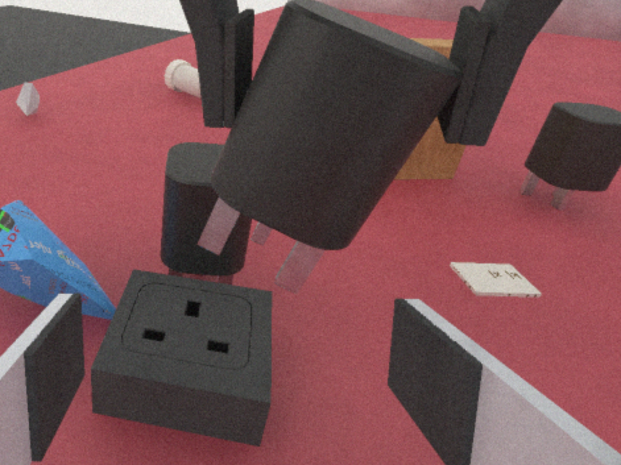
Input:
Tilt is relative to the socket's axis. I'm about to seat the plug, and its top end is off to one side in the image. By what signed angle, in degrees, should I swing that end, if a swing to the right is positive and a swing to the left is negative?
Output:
-16°

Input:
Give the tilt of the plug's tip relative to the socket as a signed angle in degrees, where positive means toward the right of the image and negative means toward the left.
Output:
-16°

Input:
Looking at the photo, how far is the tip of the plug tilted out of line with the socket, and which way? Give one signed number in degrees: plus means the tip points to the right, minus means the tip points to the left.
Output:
-16°

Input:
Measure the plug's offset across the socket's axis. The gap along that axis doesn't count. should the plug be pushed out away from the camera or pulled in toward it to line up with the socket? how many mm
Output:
pushed out away from the camera, 15 mm

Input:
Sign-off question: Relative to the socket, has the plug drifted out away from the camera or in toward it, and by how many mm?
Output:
In toward the camera, 15 mm

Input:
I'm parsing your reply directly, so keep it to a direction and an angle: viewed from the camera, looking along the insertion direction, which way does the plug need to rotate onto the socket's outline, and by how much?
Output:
counterclockwise 10°

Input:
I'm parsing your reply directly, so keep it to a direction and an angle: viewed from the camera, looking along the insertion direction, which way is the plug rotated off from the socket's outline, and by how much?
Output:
clockwise 10°

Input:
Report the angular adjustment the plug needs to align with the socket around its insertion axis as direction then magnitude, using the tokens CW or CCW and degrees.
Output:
CCW 10

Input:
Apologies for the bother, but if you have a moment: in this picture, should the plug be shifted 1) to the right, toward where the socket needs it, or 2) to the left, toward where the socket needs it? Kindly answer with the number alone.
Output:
2

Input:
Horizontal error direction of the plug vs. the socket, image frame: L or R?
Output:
R

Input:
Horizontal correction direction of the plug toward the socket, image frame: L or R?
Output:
L
